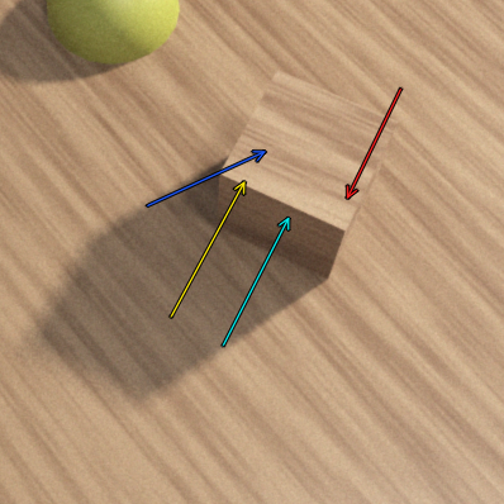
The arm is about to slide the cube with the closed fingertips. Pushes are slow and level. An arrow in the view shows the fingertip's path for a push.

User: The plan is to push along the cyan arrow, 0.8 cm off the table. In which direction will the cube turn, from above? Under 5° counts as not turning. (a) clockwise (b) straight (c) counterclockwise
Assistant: b
